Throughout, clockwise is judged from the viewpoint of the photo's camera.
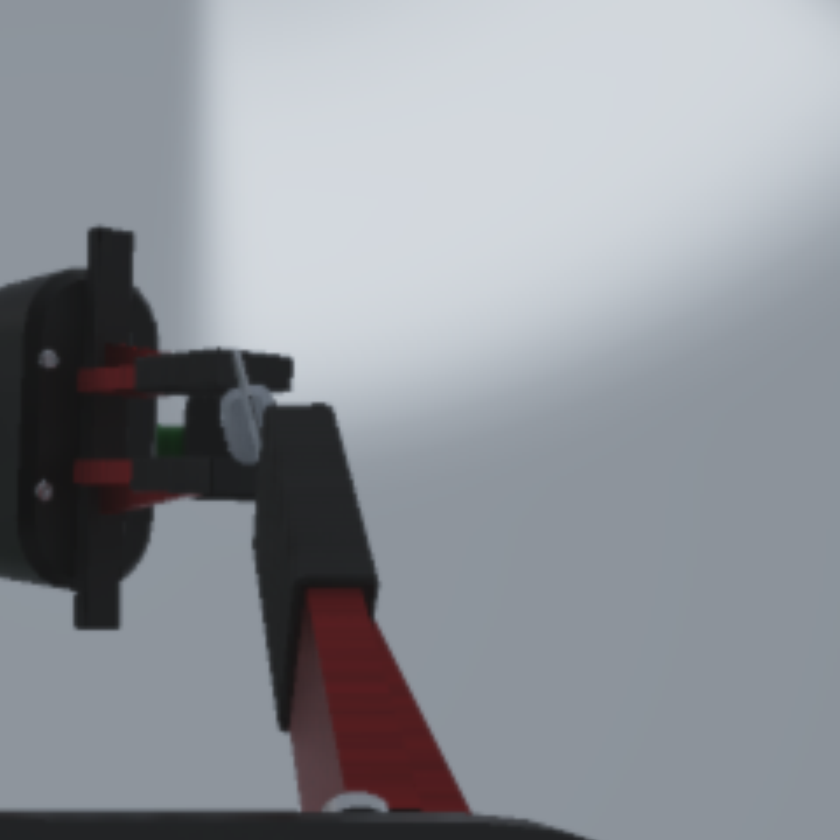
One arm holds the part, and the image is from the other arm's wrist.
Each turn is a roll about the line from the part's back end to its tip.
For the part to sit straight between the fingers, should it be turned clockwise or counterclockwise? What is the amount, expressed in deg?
clockwise, 17 degrees

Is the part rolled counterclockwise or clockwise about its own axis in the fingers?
counterclockwise
